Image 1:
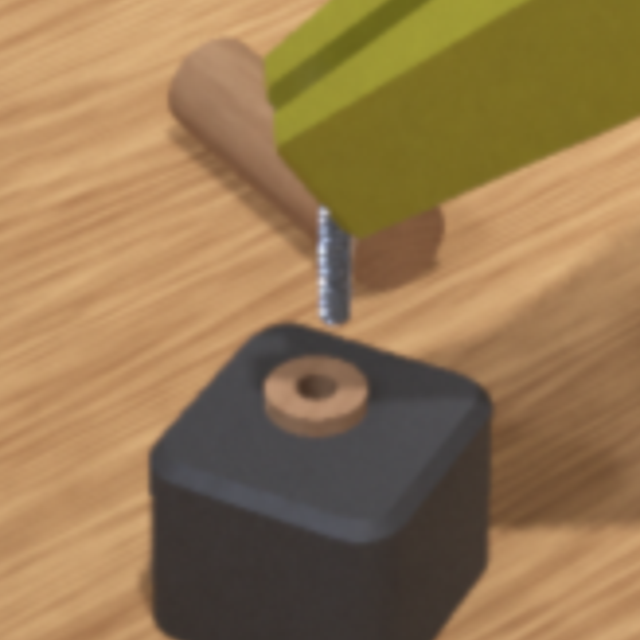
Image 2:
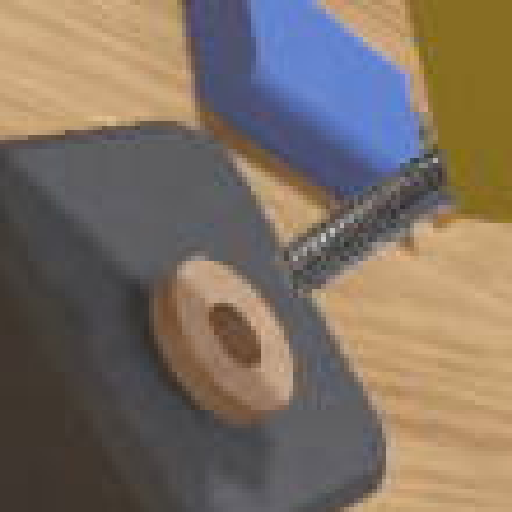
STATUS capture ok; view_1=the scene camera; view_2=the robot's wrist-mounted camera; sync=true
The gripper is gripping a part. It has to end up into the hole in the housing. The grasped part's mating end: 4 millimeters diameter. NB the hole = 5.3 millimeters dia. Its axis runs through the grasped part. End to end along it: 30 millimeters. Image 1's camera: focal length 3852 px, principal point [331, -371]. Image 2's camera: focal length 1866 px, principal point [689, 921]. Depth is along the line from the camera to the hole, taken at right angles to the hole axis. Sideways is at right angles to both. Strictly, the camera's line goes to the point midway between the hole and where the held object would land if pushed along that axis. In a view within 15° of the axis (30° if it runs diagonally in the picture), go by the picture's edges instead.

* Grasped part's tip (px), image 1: [335, 317]
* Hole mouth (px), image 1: [316, 387]
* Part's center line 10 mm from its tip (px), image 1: [335, 247]
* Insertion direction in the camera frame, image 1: [0.00, 0.90, 0.43]
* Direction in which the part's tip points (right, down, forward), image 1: [0.00, 0.90, 0.43]
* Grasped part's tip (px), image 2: [293, 272]
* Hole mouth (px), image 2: [236, 334]
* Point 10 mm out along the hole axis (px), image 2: [333, 271]
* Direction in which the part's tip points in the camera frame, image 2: [-0.83, 0.31, 0.47]
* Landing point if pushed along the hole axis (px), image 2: [208, 328]
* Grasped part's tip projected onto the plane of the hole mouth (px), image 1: [335, 376]

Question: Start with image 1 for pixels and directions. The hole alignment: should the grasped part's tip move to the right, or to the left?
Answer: Left

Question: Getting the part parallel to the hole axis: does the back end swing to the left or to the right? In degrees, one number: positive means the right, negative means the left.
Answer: 0

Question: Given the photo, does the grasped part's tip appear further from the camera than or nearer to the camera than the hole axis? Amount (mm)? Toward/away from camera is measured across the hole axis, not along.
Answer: Further, 2 mm

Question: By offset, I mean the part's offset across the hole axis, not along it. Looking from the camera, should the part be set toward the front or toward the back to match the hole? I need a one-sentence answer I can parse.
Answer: It should be set toward the front.

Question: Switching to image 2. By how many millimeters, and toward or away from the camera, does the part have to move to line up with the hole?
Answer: 3 mm away from the camera.
